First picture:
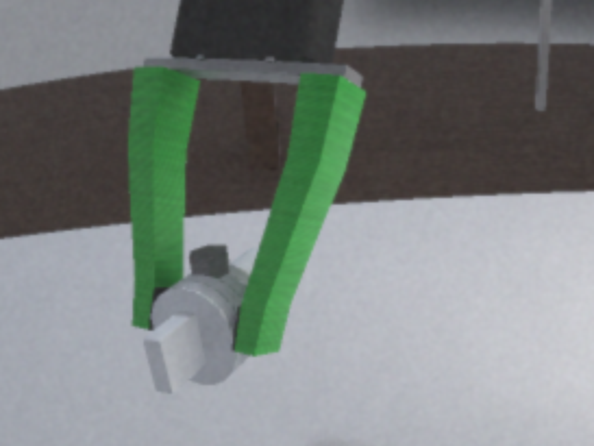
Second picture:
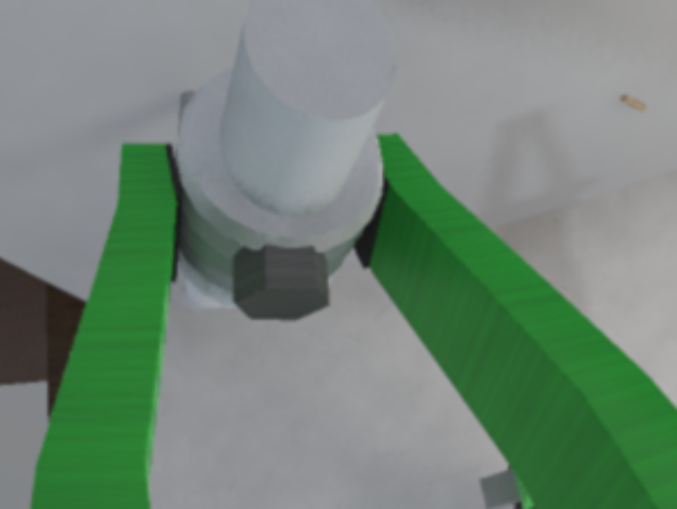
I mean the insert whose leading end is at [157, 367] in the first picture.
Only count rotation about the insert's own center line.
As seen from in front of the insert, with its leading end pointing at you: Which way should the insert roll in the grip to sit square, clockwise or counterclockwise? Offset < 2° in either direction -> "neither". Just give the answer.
Clockwise
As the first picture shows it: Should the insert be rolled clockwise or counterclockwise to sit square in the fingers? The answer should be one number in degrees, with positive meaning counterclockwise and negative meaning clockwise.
-6.6
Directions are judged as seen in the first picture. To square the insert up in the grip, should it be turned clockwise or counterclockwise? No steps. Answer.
Clockwise
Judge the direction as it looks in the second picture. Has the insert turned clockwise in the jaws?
Yes
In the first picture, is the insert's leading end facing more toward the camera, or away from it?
Toward
